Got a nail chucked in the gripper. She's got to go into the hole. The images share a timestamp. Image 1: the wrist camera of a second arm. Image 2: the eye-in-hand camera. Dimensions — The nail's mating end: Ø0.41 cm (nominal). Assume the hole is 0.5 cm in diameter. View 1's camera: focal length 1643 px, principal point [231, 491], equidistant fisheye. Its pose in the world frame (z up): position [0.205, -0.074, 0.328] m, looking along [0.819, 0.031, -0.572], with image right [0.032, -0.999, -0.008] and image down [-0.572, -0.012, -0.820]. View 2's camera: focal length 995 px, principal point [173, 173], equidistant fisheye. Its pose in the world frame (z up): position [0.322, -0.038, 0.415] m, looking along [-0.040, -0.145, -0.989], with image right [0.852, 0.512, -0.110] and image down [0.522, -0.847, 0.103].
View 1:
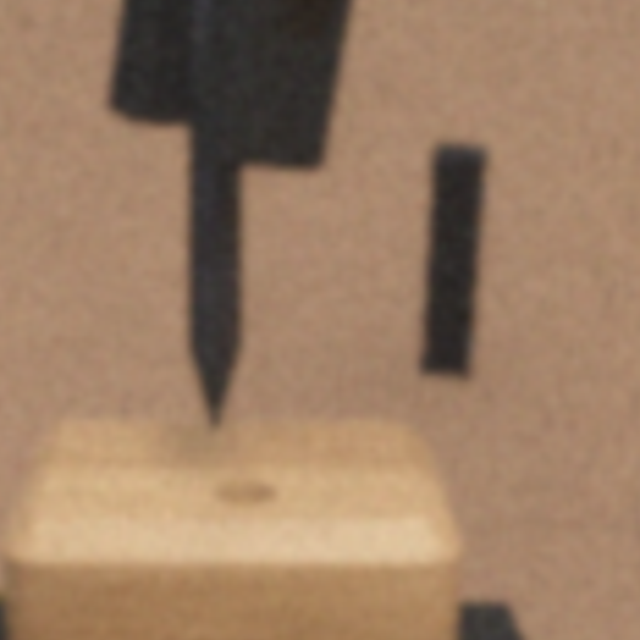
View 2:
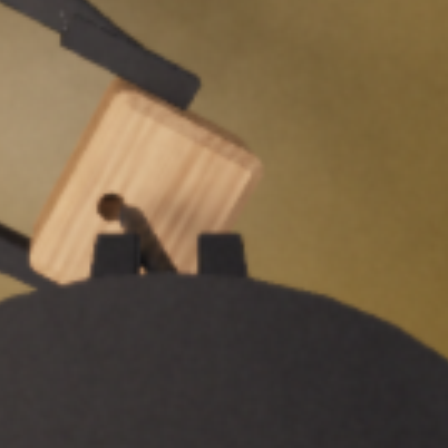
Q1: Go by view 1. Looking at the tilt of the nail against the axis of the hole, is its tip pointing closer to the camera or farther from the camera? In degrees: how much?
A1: closer, 8 degrees
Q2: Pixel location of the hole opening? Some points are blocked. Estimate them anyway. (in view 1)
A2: [244, 492]
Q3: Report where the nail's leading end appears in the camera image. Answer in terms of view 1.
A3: [215, 428]
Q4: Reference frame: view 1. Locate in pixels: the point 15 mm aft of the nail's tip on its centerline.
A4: [214, 234]
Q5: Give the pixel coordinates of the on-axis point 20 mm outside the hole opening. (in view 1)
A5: [245, 240]
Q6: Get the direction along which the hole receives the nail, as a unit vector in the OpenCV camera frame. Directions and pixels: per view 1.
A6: [0.00, 0.94, 0.35]
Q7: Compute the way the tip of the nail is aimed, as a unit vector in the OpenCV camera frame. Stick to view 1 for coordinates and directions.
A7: [0.00, 0.98, 0.22]
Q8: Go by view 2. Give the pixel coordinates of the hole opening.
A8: [111, 207]
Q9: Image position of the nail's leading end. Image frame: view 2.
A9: [123, 205]
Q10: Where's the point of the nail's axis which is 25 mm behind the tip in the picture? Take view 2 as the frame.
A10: [156, 264]
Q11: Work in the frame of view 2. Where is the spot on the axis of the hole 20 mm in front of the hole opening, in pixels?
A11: [117, 243]
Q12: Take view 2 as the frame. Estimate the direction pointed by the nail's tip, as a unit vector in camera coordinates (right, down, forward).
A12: [-0.22, -0.29, 0.93]
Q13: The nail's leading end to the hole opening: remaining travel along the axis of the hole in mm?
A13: 5 mm
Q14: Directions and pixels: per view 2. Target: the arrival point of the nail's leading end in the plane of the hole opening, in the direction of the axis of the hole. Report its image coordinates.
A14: [122, 197]
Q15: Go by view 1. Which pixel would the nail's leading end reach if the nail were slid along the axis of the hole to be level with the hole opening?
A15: [215, 489]
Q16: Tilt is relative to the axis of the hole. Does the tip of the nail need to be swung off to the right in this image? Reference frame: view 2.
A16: Yes.
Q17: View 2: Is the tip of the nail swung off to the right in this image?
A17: No.
